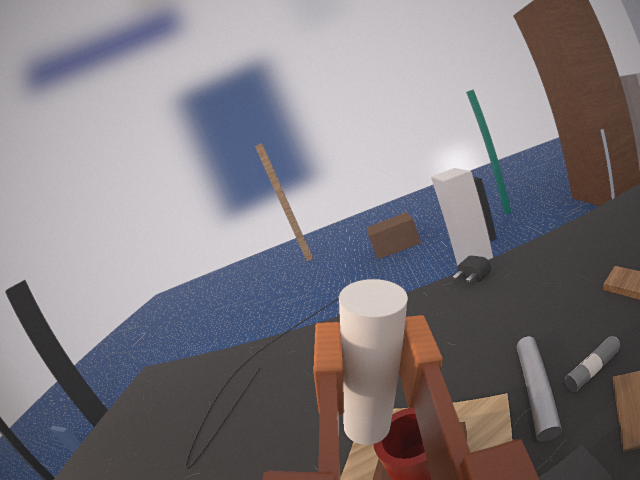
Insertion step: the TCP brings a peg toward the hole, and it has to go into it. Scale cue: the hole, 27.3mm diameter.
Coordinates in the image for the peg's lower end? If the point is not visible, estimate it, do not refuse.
[367, 425]

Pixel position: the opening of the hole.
[409, 435]

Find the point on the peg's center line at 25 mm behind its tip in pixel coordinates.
[369, 394]

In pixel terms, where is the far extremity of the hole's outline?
[398, 417]

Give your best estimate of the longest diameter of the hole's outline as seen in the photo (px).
57

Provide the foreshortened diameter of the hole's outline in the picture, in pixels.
42

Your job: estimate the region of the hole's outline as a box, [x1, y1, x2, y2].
[381, 413, 436, 458]

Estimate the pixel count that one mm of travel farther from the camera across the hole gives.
1.6

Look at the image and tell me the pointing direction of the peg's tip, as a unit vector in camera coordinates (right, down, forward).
[0.07, 0.92, 0.38]

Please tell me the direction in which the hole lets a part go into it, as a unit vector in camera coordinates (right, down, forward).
[0.39, 0.89, 0.23]

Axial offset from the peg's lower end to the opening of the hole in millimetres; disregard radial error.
12.1 mm

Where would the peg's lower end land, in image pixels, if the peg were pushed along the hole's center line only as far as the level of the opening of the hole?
[374, 438]

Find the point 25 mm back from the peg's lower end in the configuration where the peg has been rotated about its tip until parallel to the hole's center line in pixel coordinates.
[348, 393]

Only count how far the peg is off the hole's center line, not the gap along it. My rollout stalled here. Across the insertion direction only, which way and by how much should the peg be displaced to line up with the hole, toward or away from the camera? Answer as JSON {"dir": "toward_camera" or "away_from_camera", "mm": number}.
{"dir": "toward_camera", "mm": 8.0}

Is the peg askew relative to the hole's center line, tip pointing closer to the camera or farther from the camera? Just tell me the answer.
Farther

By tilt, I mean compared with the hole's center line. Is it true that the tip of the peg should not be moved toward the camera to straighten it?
No

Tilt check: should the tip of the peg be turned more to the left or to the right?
right

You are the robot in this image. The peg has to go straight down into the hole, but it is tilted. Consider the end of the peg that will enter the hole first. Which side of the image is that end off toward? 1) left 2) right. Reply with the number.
1
